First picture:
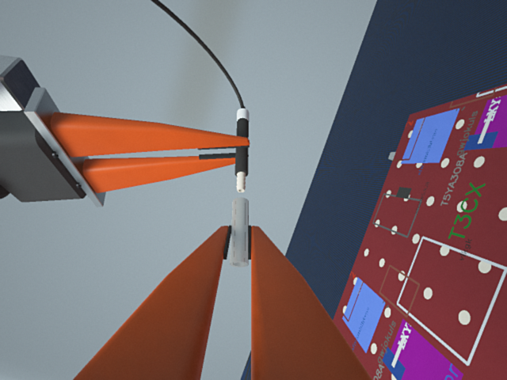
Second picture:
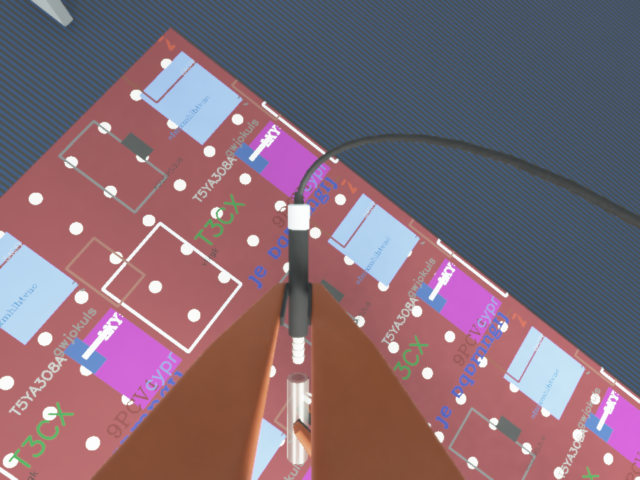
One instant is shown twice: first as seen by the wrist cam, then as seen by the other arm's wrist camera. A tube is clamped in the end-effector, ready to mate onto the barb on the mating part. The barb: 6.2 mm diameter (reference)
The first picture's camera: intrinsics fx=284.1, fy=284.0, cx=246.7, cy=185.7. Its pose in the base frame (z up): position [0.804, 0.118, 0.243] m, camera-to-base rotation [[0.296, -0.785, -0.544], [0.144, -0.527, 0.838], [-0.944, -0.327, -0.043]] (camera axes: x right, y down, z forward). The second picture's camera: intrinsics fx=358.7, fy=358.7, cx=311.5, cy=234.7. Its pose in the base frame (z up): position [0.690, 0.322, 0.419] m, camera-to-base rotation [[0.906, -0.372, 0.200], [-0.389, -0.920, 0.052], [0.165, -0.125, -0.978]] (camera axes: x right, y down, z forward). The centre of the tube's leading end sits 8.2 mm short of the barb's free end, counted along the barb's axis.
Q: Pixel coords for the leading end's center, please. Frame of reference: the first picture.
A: (240, 201)
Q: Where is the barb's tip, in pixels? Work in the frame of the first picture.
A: (241, 190)
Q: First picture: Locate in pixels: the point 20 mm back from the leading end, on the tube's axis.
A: (240, 229)
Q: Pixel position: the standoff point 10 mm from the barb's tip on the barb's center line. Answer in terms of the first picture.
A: (240, 203)
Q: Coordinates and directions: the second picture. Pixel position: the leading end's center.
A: (297, 377)
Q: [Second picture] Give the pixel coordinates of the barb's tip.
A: (298, 361)
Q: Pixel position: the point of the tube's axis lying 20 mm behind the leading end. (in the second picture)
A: (297, 415)
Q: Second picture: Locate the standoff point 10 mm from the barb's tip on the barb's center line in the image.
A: (298, 380)
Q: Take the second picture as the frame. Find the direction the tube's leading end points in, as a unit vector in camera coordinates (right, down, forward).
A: [0.01, -0.99, -0.11]
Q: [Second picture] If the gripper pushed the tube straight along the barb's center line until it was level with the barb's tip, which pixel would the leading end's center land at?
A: (297, 361)
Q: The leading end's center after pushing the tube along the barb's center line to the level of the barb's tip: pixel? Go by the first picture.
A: (241, 190)
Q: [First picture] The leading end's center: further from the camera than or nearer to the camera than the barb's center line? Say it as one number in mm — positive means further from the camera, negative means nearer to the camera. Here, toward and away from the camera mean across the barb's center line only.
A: 0.2
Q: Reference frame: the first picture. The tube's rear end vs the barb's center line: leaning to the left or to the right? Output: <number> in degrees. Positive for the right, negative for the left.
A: 0
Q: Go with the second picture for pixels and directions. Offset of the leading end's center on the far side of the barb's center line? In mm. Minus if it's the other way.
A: 0.0
